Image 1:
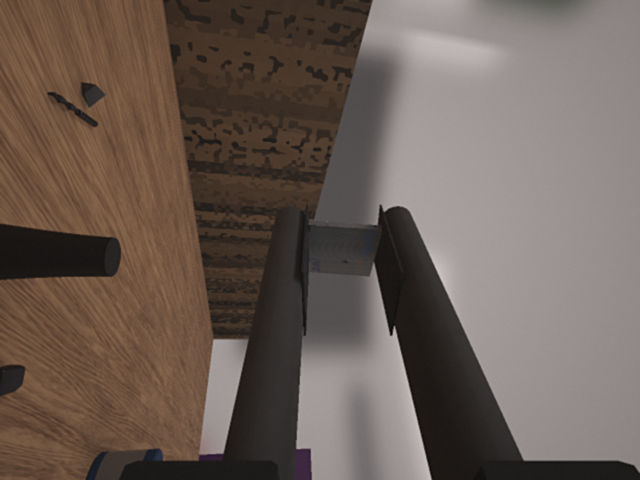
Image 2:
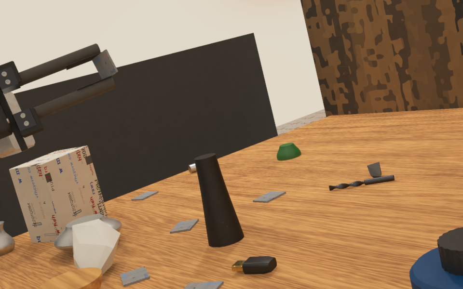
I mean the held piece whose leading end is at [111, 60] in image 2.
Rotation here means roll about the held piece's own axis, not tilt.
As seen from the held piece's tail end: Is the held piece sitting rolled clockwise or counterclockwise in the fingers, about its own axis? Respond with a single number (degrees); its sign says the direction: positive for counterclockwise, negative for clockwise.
-5
